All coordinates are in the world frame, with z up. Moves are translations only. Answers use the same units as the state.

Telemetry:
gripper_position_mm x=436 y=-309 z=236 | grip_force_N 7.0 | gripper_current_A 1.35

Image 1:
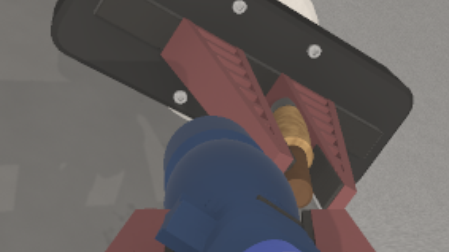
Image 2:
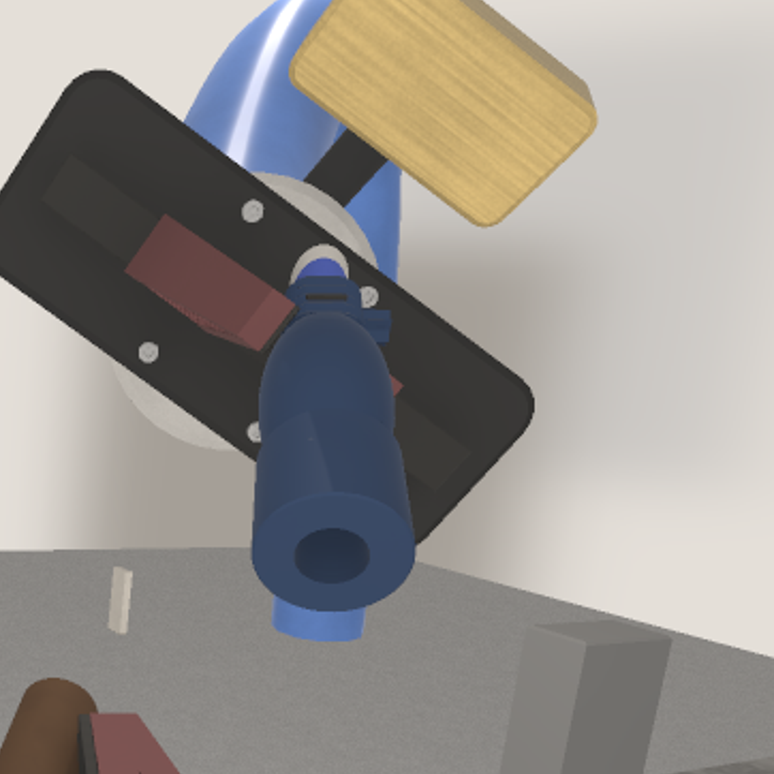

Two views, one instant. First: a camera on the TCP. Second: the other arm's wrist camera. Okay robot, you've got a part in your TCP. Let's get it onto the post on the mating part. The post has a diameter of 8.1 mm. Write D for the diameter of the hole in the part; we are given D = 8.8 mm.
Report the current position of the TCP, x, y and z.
x=436 y=-309 z=236
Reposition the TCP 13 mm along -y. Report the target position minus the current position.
x=0 y=-13 z=0
